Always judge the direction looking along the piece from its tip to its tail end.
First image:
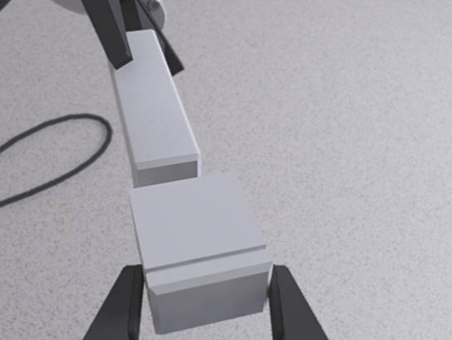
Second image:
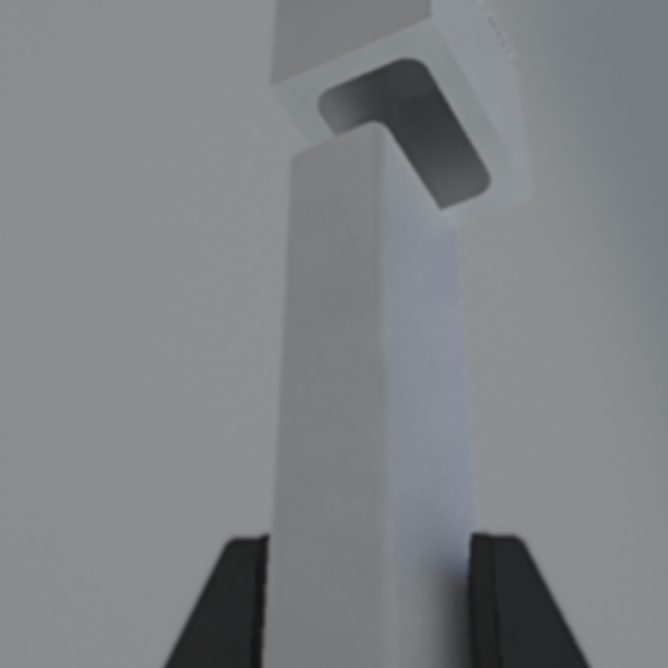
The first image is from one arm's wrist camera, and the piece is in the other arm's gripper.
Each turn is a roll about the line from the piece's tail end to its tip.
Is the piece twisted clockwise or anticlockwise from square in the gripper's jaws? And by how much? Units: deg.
27° clockwise
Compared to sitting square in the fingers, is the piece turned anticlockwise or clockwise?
clockwise
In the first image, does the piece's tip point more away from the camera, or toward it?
toward
